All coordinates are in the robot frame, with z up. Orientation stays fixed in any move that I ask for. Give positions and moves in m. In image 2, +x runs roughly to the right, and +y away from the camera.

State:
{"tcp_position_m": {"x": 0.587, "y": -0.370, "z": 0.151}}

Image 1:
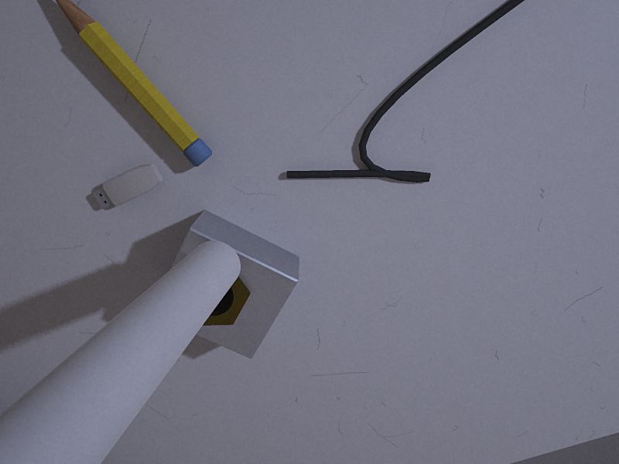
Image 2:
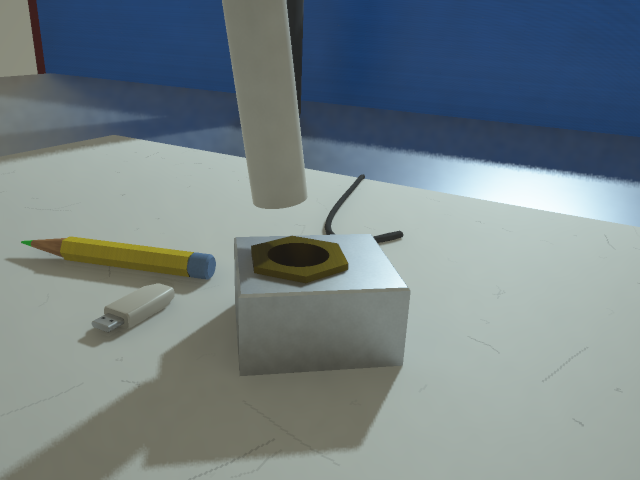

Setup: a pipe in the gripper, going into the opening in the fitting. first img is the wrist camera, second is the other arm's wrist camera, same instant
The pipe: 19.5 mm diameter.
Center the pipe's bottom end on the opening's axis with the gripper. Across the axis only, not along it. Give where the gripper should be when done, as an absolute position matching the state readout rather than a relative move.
{"x": 0.597, "y": -0.389, "z": 0.151}
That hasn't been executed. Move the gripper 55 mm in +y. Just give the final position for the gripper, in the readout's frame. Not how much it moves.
{"x": 0.587, "y": -0.315, "z": 0.151}
